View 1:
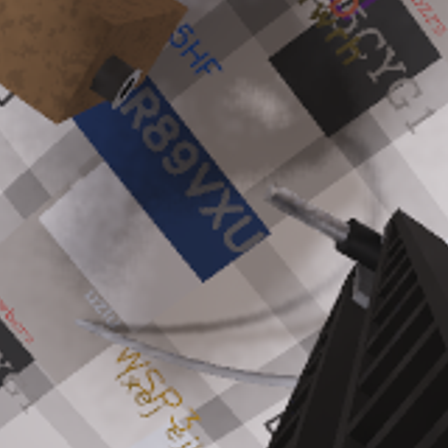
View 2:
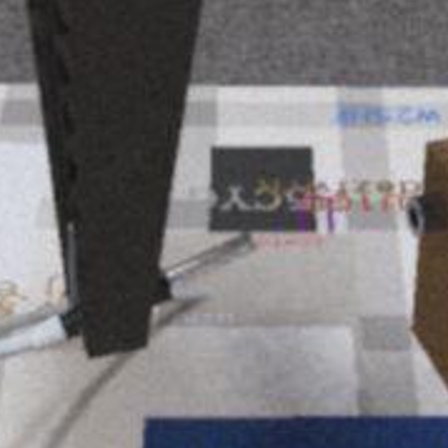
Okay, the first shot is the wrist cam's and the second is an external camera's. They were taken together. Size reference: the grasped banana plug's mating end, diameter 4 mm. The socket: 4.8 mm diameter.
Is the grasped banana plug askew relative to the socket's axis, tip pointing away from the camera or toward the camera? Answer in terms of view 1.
Toward
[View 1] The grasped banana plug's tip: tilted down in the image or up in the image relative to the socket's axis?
Down
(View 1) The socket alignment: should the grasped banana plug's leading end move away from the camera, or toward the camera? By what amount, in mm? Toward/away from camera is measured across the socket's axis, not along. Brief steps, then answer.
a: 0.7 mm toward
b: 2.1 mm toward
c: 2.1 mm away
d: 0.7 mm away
View 1: tip at (268, 191), socket at (126, 88)
View 2: tip at (253, 239), socket at (414, 217)
Let g be the gap along the axis, d the offset away from view 1's camera, and s the offset downward in view 1
s ≈ 0.7 mm
In view 1 it looks 32.1 mm out along the axis: 0.98 g + 0.2 d = 32.1
In view 2 it looks -1.7 mm across the axis (down is positive): 0.53 d - 0.85 s = -1.7
Solving: g = 33.2 mm, d = -2.1 mm
Answer: c
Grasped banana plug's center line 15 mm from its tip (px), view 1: (333, 228)
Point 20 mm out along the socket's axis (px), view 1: (212, 148)
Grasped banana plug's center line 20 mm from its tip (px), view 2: (156, 285)
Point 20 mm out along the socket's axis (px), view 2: (318, 236)
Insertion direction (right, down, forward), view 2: [0.93, -0.14, 0.34]
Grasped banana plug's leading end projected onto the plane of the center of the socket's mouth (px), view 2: (414, 208)
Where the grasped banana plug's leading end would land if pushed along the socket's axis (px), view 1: (122, 90)
